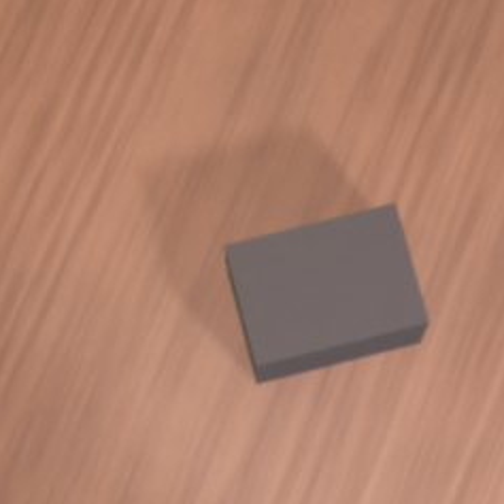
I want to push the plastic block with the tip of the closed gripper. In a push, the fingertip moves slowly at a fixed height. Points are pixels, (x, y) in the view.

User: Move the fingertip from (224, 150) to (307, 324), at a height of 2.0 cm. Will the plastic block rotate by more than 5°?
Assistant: Yes
